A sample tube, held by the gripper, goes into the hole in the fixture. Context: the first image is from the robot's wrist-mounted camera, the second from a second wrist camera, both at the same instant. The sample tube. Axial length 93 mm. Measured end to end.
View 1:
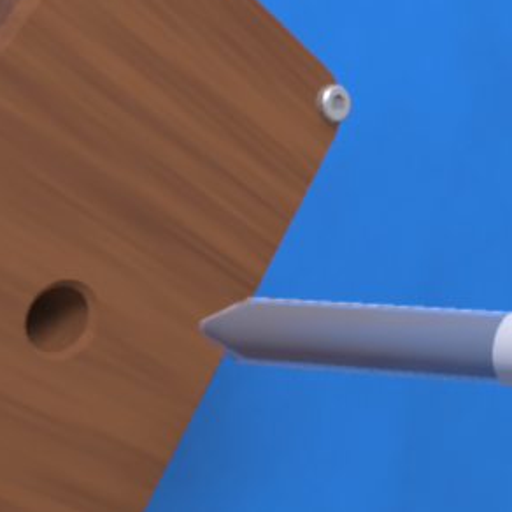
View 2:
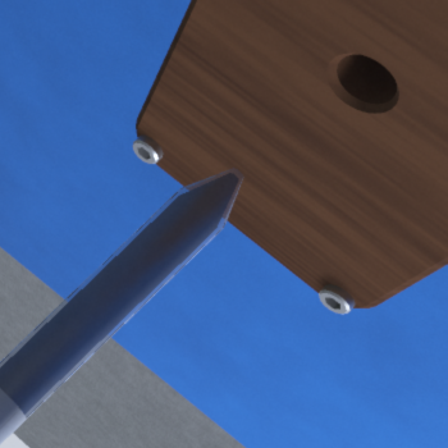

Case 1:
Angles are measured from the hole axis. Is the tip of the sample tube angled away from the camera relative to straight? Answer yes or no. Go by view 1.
no

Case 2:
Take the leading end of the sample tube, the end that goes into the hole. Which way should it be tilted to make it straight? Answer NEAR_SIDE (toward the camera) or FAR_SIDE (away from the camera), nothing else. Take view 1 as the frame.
FAR_SIDE

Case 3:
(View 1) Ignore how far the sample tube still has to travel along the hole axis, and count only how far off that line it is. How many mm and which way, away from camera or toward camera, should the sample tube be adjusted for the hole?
4.4 mm toward the camera.

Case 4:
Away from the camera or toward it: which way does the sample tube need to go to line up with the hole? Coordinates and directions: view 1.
toward

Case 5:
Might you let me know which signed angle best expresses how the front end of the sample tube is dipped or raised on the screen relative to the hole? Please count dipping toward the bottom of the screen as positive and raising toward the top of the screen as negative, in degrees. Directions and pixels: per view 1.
+2°

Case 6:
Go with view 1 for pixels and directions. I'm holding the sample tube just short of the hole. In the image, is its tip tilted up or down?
Down

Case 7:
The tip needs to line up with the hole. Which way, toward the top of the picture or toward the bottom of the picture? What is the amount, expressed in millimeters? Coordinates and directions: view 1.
1.1 mm down

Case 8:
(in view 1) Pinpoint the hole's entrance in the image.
(62, 319)

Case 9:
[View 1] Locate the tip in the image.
(204, 327)

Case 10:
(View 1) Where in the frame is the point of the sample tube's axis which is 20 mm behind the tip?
(329, 335)

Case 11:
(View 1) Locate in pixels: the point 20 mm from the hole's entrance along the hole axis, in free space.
(171, 332)

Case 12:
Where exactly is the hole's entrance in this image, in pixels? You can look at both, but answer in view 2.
(361, 84)

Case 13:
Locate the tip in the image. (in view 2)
(237, 173)

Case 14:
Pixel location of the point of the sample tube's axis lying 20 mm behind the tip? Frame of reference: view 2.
(137, 269)

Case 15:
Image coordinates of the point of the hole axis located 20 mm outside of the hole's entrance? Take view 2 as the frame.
(267, 180)

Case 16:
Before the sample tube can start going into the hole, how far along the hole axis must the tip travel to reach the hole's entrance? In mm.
20.5 mm

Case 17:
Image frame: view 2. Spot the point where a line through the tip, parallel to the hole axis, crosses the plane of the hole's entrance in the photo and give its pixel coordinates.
(331, 77)

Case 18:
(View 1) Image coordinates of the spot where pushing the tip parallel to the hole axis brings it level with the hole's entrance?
(94, 315)

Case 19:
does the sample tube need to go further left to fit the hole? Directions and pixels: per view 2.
no

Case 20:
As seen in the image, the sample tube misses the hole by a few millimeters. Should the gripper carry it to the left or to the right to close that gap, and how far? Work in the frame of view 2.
To the right, 3.7 mm
